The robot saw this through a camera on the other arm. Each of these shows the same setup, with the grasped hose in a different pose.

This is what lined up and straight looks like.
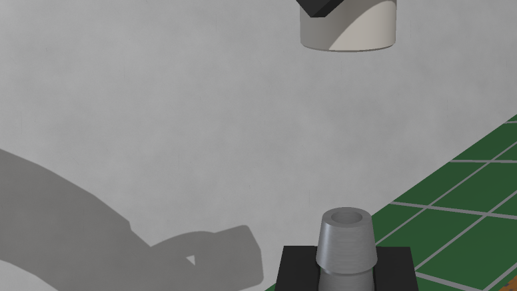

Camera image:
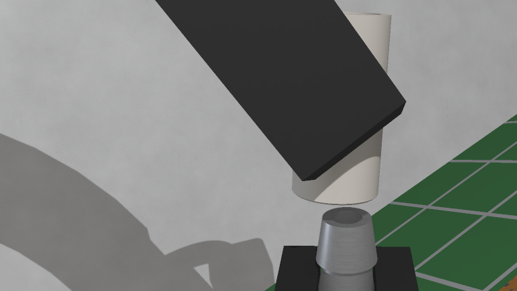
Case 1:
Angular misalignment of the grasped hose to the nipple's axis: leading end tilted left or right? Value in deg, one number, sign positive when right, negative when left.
-3

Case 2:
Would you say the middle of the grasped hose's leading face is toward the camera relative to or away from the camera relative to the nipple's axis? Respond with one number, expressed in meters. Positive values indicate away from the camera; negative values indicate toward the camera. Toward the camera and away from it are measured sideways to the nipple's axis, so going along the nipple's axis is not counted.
+0.0009

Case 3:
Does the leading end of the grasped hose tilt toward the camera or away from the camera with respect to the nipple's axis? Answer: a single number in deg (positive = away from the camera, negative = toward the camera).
-6
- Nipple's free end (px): (346, 217)
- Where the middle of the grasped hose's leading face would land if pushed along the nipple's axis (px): (334, 214)
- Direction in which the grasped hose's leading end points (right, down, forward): [-0.05, 0.96, 0.28]

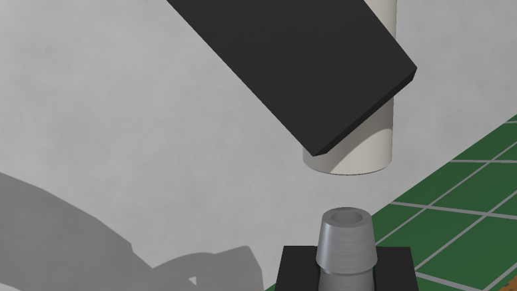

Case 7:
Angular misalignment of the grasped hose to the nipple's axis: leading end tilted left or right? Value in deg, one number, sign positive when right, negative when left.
0

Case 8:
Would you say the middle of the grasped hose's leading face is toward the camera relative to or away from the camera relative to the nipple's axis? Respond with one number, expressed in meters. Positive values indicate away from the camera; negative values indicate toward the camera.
0.0000

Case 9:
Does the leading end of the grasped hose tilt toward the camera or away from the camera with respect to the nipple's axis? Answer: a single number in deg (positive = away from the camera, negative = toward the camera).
0
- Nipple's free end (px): (346, 217)
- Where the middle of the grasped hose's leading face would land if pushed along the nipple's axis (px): (346, 217)
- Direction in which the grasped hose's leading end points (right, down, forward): [0.01, 0.93, 0.37]

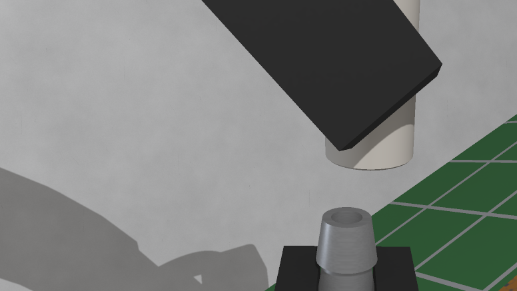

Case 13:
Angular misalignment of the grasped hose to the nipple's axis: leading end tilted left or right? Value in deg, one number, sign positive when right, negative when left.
0

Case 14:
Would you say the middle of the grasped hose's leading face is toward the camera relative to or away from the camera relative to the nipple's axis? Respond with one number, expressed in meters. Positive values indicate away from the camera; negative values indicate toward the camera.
+0.0018

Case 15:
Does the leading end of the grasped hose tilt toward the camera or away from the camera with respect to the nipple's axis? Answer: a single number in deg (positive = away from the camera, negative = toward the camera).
0
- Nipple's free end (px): (346, 217)
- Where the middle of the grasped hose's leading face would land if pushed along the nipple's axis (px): (368, 212)
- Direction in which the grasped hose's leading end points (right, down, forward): [0.01, 0.93, 0.37]

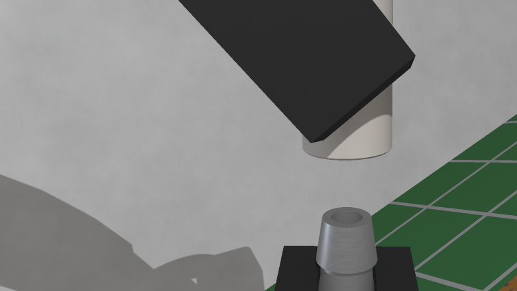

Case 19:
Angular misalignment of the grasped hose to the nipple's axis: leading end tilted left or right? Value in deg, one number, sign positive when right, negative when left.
+1

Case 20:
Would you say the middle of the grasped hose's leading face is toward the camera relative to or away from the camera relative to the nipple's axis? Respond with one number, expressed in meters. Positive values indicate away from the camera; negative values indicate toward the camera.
0.0000

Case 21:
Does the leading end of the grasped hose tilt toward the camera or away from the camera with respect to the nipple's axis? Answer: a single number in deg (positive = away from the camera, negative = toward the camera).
-4
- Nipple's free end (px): (346, 217)
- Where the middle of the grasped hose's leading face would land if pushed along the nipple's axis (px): (346, 216)
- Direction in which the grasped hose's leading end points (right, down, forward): [0.03, 0.95, 0.31]

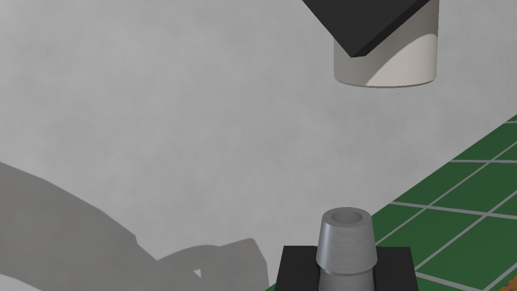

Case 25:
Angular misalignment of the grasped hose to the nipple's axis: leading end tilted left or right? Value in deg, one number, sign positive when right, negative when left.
+1

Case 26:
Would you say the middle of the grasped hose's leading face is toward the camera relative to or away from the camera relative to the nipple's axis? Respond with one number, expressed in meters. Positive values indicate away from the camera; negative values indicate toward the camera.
-0.0071

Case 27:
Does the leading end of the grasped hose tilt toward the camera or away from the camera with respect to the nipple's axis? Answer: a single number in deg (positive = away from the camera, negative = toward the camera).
-2
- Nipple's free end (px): (346, 217)
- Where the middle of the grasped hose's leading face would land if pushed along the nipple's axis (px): (380, 239)
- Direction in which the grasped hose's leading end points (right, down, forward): [0.02, 0.94, 0.33]

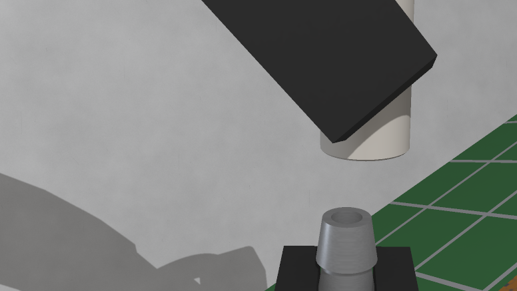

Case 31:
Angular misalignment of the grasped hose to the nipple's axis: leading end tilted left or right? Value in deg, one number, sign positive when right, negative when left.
0

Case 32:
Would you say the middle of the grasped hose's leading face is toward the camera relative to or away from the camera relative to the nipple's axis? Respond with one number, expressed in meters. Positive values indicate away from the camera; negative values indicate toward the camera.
+0.0006

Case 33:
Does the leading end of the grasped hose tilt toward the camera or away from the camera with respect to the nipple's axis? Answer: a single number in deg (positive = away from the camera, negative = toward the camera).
-3
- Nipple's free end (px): (346, 217)
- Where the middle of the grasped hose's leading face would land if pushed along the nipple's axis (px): (363, 215)
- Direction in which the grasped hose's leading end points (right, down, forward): [0.01, 0.94, 0.33]

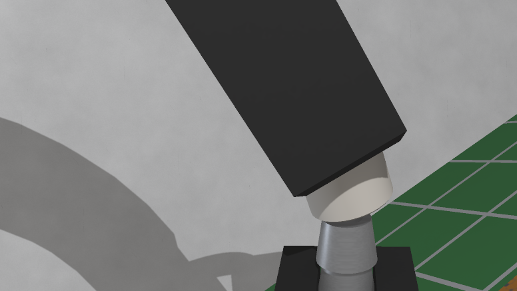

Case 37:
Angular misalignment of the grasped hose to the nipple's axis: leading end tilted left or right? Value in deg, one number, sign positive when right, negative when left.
+16

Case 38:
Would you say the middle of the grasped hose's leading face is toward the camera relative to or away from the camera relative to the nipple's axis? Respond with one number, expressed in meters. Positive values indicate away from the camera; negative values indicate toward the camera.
+0.0014

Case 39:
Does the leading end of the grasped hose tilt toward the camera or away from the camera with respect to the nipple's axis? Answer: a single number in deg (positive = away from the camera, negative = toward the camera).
+4
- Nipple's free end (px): (346, 217)
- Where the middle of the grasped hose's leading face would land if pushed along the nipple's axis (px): (351, 213)
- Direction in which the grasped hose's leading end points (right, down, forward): [0.29, 0.87, 0.40]
